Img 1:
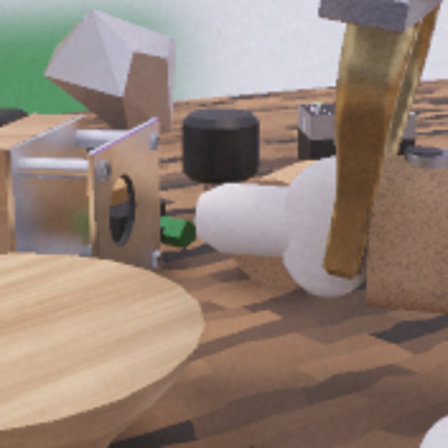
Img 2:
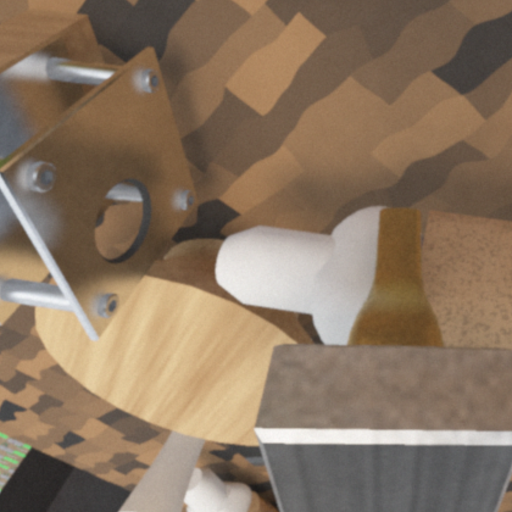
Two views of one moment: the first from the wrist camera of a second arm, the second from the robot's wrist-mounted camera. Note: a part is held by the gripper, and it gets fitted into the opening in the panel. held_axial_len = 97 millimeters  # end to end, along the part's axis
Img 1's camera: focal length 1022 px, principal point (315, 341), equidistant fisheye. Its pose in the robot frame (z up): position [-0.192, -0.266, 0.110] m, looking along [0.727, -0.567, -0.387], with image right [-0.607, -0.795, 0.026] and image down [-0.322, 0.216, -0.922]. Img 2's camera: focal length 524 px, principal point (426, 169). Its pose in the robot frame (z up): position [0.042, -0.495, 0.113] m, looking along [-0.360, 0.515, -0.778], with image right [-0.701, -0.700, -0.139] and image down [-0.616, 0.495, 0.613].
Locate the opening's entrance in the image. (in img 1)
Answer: (122, 210)
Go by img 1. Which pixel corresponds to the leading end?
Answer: (202, 216)
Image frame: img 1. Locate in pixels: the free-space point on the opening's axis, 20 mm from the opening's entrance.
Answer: (195, 215)
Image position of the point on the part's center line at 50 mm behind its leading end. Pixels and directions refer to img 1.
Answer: (402, 232)
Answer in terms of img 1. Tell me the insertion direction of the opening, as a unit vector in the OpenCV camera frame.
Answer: [-0.98, -0.10, 0.17]
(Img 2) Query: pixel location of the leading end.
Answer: (228, 260)
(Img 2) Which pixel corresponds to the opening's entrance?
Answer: (125, 220)
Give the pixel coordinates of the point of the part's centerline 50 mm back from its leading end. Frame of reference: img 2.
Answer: (448, 292)
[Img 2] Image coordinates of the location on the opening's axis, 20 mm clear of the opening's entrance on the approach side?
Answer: (211, 233)
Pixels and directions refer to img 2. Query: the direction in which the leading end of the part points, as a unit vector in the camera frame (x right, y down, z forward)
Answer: [-0.99, -0.13, 0.07]
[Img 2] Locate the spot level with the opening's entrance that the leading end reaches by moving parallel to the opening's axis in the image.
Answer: (128, 245)
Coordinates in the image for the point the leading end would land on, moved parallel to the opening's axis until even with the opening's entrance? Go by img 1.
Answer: (114, 210)
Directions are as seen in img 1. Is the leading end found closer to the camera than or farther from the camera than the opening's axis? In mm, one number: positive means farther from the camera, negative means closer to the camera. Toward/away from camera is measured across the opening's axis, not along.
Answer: -6.3
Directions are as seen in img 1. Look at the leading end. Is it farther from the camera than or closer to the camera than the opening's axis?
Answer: closer
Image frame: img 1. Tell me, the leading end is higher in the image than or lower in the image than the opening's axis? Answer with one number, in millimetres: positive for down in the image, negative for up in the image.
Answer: 0.0
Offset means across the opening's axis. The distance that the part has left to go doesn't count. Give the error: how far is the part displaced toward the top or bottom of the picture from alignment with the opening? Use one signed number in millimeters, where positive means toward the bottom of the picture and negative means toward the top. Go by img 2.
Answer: +5.3 mm
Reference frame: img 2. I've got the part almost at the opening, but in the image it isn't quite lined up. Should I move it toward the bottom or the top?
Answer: top
